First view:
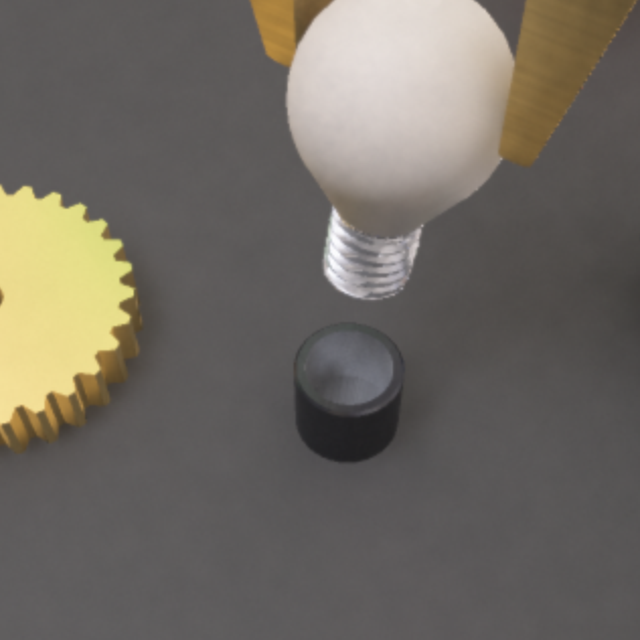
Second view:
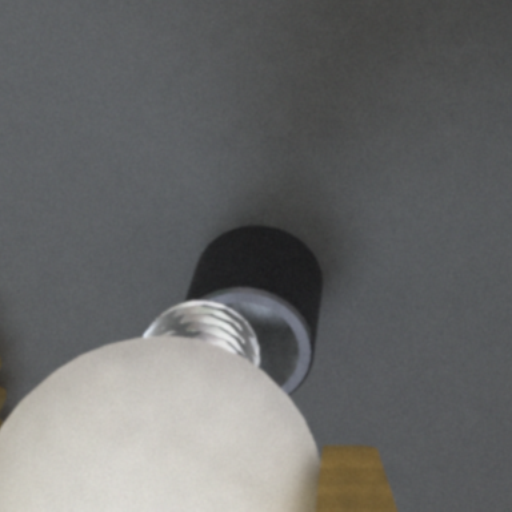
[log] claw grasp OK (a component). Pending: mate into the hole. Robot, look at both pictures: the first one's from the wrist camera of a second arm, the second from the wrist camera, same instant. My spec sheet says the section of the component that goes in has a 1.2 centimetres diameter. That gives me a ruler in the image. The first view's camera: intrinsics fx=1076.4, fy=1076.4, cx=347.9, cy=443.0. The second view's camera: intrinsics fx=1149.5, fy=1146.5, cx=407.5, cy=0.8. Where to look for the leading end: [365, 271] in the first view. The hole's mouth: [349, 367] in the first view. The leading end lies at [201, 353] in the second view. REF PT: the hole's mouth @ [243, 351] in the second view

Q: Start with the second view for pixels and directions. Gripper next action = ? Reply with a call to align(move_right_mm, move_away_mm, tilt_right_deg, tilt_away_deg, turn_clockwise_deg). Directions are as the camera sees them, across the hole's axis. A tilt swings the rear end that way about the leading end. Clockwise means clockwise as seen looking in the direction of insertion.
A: align(4.2, 7.0, 0, 10, 0)
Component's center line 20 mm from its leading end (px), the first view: [391, 152]
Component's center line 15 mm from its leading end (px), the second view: [177, 432]
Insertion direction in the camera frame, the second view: [0.00, -0.31, 0.95]
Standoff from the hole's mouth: 12 mm
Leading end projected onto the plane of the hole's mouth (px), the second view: [219, 289]
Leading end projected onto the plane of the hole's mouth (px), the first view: [362, 321]
